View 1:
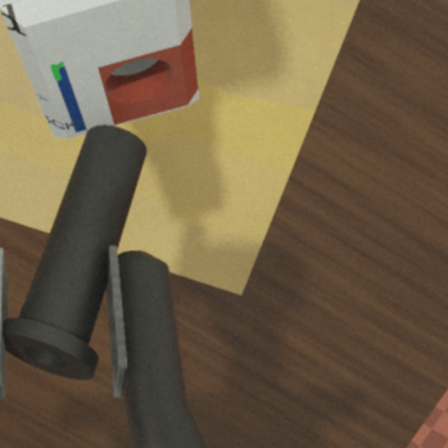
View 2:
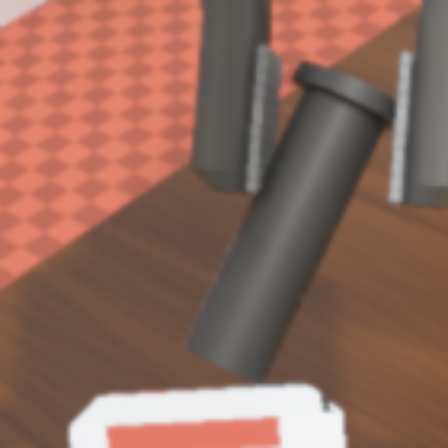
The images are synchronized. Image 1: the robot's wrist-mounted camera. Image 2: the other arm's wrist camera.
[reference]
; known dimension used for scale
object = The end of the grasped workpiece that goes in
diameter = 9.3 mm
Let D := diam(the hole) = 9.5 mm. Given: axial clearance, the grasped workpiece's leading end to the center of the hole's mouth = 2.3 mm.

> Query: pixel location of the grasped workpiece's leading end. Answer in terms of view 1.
(116,143)
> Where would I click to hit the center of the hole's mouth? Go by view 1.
(139,81)
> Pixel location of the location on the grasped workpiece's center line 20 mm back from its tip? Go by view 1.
(74,269)
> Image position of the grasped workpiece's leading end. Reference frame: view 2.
(222,365)
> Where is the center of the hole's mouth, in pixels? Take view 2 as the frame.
(171,392)
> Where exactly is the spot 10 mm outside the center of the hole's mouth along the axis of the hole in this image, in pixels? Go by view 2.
(165,287)
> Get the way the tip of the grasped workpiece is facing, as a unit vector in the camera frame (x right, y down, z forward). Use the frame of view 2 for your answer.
[-0.43, 0.90, -0.01]
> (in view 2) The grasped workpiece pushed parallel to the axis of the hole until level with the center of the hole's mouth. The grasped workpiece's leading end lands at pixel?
(223,388)
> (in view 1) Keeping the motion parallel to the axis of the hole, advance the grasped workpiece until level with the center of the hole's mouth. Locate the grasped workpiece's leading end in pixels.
(112,130)
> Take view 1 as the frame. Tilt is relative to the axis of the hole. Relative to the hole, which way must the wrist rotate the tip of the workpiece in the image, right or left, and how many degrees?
Left, 28.4 degrees
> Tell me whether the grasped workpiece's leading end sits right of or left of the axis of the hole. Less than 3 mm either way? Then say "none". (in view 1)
left
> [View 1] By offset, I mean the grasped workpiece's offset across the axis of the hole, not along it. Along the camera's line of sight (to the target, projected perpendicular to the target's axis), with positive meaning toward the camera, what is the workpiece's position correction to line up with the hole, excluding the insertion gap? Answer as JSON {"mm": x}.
{"mm": 10.3}
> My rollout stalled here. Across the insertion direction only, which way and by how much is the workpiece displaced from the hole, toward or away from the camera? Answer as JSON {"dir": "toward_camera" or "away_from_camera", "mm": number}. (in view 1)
{"dir": "away_from_camera", "mm": 10.3}
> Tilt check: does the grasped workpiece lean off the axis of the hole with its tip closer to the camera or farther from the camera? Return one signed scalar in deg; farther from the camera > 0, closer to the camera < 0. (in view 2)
4.6
